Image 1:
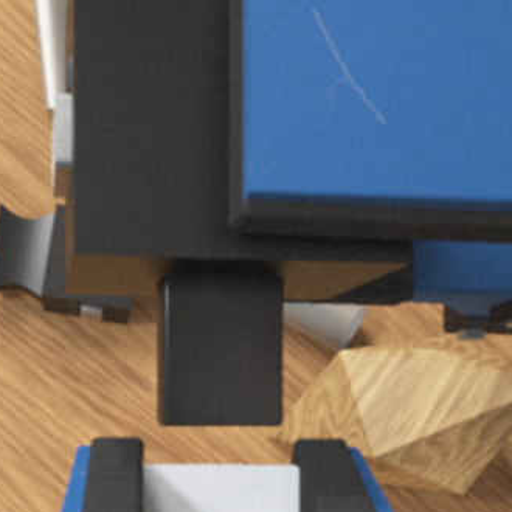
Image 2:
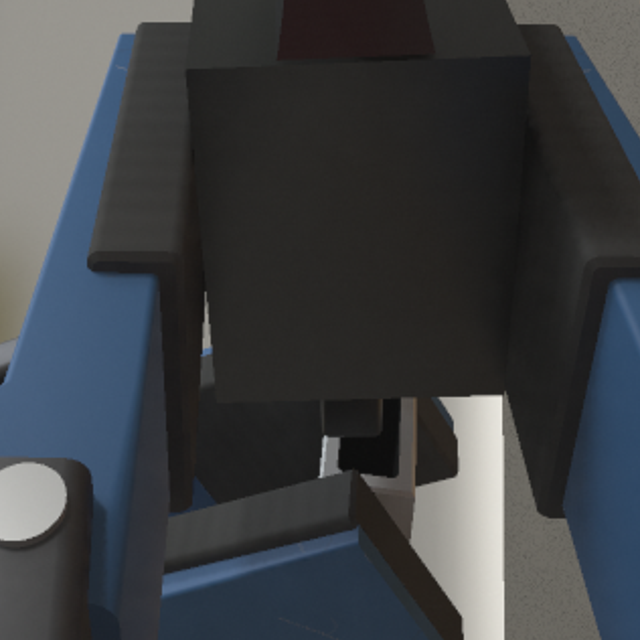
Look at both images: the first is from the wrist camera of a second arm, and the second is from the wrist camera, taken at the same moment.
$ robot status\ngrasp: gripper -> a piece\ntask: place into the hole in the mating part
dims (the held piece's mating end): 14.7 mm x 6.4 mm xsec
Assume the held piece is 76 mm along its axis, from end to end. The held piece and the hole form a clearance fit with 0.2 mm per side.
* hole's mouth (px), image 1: [217, 465]
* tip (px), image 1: [218, 426]
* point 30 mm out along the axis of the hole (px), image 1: [218, 231]
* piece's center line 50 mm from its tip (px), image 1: [219, 19]
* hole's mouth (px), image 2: [370, 420]
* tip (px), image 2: [347, 387]
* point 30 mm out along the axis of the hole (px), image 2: [387, 214]
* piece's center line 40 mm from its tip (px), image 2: [342, 87]
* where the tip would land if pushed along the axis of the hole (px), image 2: [345, 416]
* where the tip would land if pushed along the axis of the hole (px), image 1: [218, 465]

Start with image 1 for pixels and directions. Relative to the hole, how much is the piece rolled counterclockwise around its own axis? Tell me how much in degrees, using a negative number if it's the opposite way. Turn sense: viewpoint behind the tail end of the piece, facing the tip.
8

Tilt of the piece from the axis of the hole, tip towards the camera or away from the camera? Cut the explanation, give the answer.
away

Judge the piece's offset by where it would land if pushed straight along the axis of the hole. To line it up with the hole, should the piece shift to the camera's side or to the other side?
the other side

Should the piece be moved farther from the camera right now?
Yes

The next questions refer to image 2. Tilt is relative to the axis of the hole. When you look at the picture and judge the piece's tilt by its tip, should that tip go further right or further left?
The tip should go further left.

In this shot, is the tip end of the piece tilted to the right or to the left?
It's tilted to the right.
